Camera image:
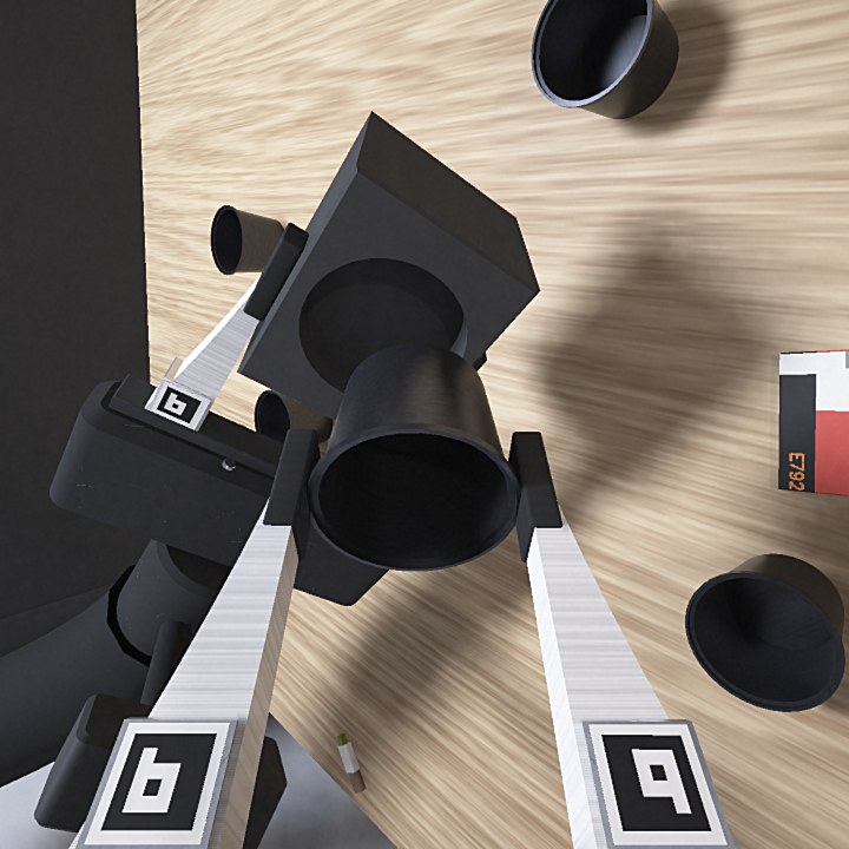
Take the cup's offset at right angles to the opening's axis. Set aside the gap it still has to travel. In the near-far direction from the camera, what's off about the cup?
It's too far from the camera.
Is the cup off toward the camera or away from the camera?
away from the camera
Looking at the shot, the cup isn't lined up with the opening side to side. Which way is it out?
Right
